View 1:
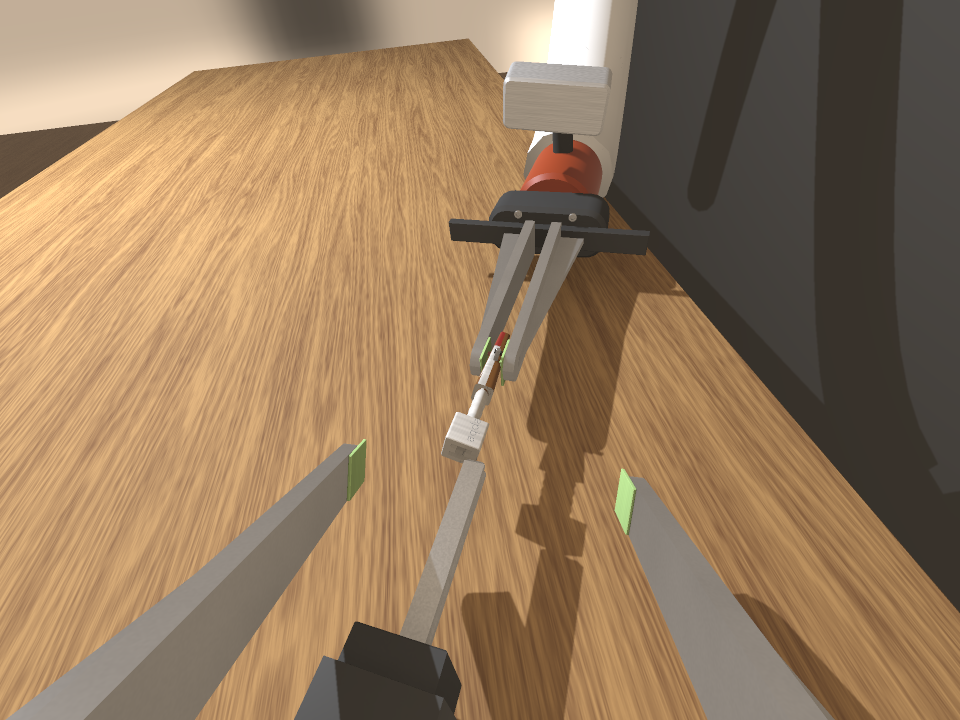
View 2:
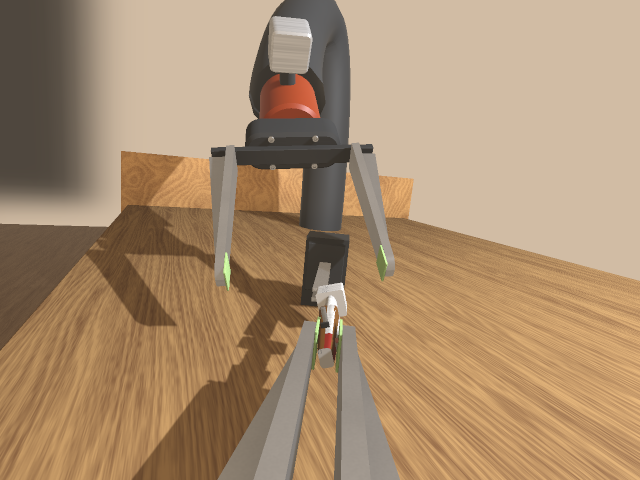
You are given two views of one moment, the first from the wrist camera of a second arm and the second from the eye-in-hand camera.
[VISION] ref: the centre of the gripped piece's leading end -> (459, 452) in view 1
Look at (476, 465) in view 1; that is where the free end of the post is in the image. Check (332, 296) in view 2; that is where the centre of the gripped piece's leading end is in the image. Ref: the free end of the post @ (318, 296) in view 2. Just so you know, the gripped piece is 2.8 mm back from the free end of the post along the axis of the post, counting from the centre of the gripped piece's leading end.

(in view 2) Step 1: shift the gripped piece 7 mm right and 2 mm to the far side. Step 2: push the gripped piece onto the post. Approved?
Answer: Not yet. That move goes the wrong way. Twist the gripped piece 16.7° clockwise, as seen from its rear end. Shift the gripped piece 7 mm left and 2 mm to the far side. Then push it straight on.

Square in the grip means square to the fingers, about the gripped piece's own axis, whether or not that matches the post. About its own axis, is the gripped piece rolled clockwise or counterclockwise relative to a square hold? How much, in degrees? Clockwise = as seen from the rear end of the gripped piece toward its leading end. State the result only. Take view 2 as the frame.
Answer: 16.7° counterclockwise
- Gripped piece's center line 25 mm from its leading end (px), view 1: (478, 403)
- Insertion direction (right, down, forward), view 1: [-0.28, 0.67, -0.68]
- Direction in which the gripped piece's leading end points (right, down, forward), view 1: [-0.28, 0.67, -0.68]
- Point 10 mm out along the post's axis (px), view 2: (317, 302)
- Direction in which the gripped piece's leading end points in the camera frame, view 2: [0.07, -0.18, 0.98]
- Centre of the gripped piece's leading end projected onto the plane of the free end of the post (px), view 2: (332, 295)
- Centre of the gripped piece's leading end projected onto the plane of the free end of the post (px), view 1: (457, 459)
